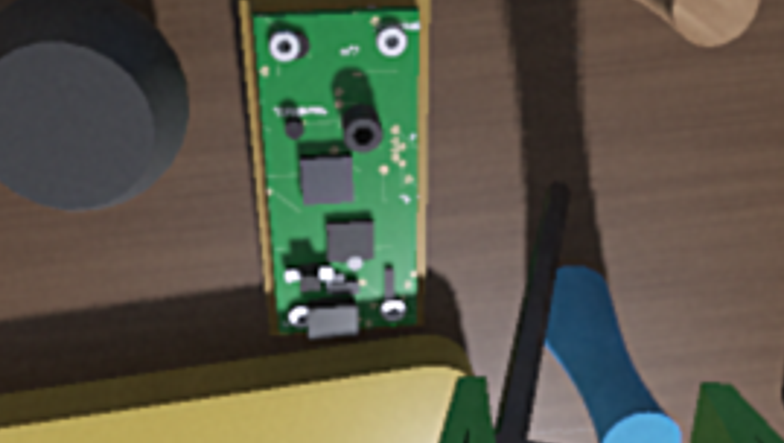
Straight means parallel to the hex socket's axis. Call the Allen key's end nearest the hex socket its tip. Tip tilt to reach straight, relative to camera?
9° toward the camera.
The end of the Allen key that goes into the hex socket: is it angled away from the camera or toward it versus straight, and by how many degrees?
Away from the camera, 9°
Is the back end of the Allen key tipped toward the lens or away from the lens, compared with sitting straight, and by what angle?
Toward the lens, 9°
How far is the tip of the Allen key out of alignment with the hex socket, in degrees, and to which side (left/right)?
18 degrees, right
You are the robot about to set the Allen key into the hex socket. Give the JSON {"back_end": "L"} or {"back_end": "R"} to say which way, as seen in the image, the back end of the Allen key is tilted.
{"back_end": "L"}
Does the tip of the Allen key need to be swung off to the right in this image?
No.
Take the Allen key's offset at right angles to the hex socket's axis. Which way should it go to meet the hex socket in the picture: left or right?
Left
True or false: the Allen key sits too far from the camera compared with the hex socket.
True
